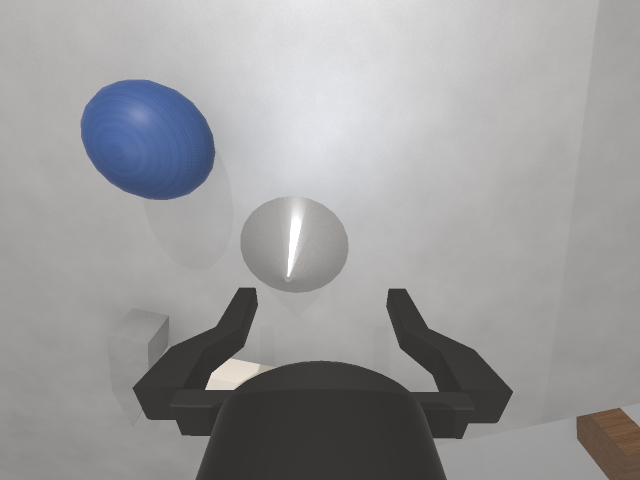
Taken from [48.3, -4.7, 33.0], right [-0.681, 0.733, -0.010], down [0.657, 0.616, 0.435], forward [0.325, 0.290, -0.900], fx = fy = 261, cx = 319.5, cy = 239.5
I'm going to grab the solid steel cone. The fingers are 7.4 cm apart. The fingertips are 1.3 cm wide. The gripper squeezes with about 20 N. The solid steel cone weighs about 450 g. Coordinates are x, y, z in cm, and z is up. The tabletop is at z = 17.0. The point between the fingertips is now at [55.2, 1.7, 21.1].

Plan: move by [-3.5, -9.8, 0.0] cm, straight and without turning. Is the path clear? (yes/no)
no
